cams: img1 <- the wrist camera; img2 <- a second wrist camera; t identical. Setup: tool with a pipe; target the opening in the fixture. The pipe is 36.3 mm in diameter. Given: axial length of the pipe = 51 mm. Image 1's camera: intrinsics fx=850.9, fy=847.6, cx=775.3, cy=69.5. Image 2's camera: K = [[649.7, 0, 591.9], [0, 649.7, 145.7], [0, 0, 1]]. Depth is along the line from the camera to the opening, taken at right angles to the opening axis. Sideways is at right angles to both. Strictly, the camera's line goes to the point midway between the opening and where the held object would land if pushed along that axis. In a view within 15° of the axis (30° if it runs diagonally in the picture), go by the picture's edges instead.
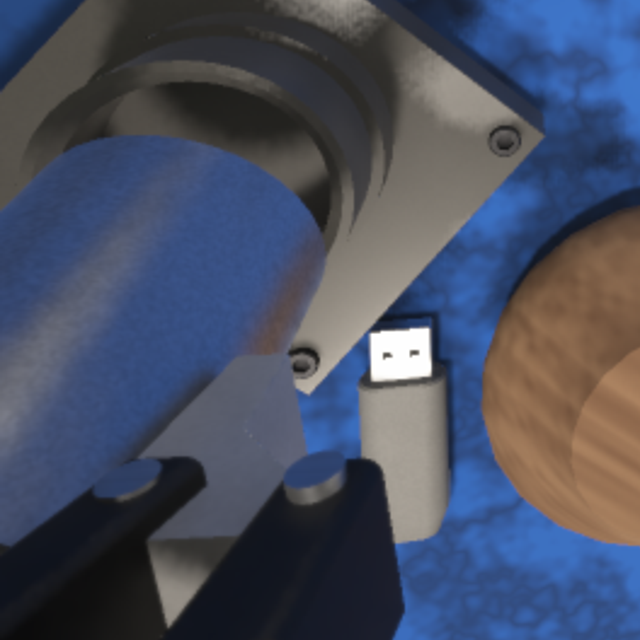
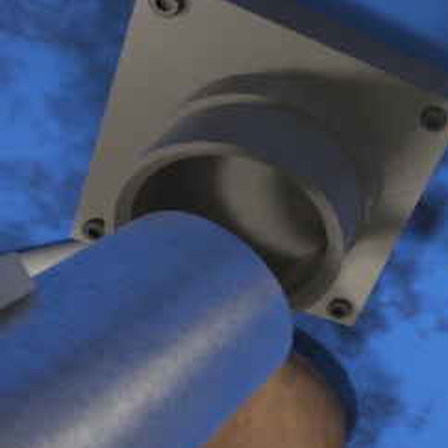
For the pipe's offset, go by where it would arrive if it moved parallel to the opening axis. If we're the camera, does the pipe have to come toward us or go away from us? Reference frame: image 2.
toward us

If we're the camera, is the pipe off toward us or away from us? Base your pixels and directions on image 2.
away from us

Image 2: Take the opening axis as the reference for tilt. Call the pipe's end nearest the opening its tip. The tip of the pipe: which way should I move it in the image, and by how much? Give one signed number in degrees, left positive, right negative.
18°

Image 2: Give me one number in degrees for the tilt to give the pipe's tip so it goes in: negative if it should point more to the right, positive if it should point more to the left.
+18°

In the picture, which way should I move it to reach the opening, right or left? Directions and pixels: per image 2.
left
